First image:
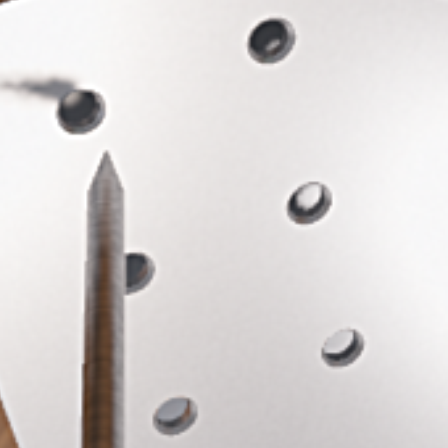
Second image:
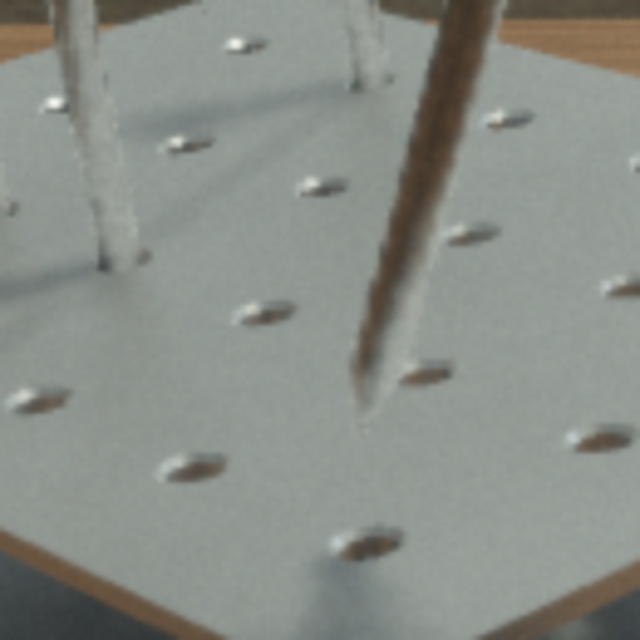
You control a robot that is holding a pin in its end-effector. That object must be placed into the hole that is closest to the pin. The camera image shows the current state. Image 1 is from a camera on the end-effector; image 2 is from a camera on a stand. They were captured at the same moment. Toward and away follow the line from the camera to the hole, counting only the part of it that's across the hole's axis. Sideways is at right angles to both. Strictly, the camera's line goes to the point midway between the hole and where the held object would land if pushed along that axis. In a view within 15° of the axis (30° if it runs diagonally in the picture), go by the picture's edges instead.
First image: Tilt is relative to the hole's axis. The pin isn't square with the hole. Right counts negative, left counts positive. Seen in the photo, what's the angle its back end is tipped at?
21°
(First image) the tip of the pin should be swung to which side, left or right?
left
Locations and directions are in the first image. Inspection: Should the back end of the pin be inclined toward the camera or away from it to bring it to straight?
The back end should be inclined 9° toward the camera.
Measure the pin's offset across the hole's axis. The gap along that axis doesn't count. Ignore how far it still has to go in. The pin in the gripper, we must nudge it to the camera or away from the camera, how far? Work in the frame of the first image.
To the camera, 0.7 mm.
